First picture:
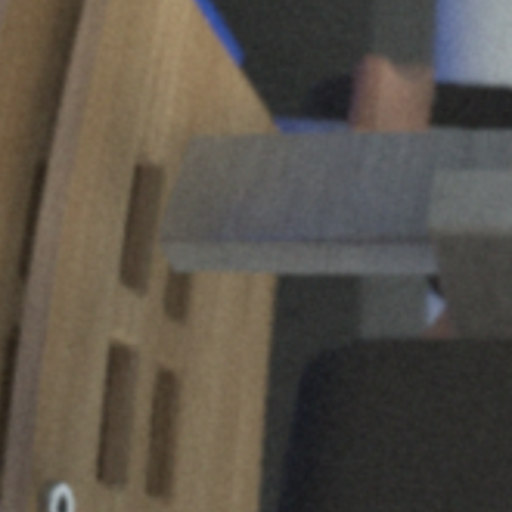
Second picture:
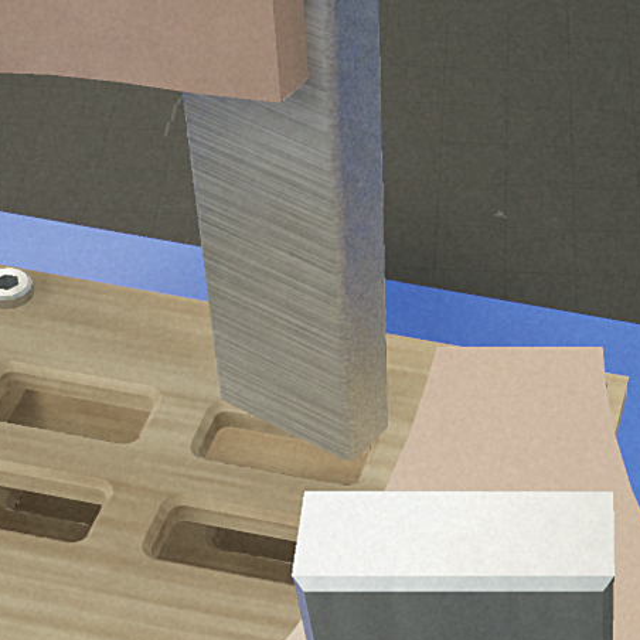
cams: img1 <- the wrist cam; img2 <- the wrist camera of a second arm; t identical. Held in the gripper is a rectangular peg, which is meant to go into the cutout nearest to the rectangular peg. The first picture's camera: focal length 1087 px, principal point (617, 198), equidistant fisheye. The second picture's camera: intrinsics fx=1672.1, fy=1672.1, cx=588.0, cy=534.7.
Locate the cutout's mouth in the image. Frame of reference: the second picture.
(285, 442)
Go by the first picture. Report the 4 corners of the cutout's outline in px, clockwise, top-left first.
(141, 142), (163, 165), (144, 295), (120, 277)
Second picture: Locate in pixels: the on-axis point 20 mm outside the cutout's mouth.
(274, 326)
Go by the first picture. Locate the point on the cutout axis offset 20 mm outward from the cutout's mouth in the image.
(262, 219)
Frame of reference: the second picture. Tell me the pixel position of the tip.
(303, 409)
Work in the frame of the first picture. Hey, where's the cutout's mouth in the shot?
(142, 219)
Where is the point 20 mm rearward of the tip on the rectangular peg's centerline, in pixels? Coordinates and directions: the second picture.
(294, 287)
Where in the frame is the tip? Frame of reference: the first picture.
(183, 201)
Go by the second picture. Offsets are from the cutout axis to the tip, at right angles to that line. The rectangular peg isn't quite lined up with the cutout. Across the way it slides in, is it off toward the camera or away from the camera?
toward
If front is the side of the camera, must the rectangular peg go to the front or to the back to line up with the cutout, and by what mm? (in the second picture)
To the back, 1 mm.
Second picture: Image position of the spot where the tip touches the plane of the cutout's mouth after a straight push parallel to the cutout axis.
(306, 446)
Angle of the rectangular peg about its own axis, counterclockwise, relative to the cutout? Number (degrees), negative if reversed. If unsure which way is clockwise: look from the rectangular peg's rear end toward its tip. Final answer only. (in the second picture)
-19.7
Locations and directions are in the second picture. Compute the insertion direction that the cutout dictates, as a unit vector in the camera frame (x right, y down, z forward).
[-0.07, 0.66, 0.75]
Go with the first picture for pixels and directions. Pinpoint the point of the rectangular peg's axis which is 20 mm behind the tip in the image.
(306, 201)
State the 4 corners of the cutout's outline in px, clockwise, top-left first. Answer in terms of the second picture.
(217, 403), (374, 432), (355, 481), (194, 451)
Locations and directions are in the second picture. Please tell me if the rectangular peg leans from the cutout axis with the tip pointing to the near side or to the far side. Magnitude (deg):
0.5 deg to the near side
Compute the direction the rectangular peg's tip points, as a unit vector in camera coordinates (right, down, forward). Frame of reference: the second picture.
[-0.07, 0.67, 0.74]
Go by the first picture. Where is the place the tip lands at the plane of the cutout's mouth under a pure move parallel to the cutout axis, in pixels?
(144, 201)
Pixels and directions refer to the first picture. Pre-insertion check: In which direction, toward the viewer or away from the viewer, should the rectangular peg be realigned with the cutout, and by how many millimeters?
Toward the viewer, 1 mm
